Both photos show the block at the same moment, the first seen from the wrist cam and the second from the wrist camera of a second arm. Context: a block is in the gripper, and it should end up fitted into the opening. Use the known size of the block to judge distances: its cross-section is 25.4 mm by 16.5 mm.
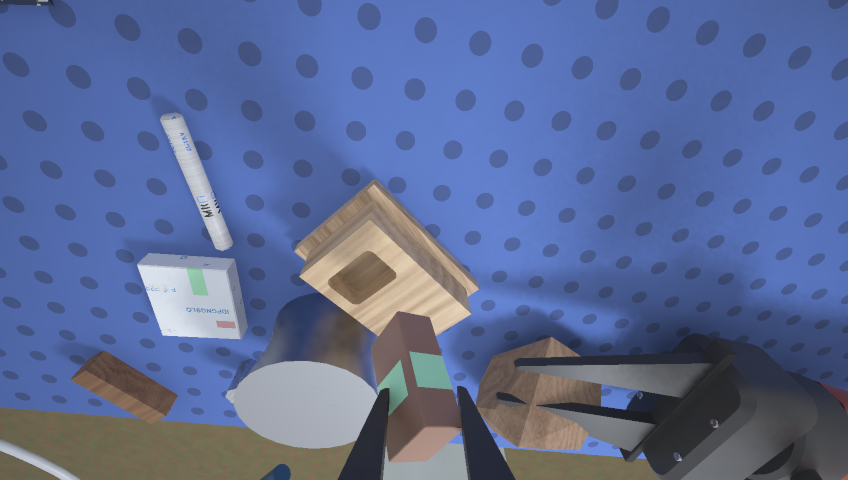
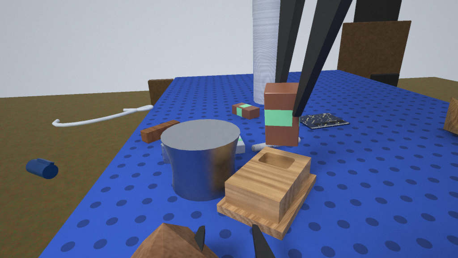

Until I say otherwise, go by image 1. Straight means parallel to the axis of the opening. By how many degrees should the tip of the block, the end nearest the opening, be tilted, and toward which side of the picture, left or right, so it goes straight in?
12.6° to the right
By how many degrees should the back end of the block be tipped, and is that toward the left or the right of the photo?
12.6°, toward the left.
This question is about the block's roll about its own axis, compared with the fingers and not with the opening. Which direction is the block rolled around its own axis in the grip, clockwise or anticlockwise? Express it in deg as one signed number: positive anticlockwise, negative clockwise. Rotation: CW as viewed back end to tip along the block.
-32.1
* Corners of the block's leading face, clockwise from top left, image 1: (397, 310), (430, 316), (402, 351), (369, 347)
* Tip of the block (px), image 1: (400, 332)
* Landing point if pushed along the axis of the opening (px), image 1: (401, 287)
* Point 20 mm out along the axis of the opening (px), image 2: (277, 140)
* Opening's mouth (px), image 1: (362, 279)
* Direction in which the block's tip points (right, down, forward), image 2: [0.12, 0.81, 0.58]
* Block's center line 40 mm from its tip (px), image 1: (421, 425)
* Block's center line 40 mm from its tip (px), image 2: (282, 96)
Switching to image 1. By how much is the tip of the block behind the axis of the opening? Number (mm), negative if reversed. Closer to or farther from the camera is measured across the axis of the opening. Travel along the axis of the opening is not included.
+3.1
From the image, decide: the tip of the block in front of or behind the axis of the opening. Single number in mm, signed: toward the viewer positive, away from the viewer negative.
-3.1
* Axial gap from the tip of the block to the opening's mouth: 30.3 mm
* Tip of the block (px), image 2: (282, 139)
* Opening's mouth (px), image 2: (276, 160)
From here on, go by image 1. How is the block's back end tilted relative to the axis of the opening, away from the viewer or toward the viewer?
Away
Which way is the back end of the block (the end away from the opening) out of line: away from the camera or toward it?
Away from the camera
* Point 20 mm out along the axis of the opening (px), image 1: (357, 307)
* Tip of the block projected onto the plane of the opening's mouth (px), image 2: (280, 171)
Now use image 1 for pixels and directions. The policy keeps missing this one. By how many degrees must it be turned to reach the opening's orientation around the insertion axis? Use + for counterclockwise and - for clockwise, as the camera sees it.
-19.6°
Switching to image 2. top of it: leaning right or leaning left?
left
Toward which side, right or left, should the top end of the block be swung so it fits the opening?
right
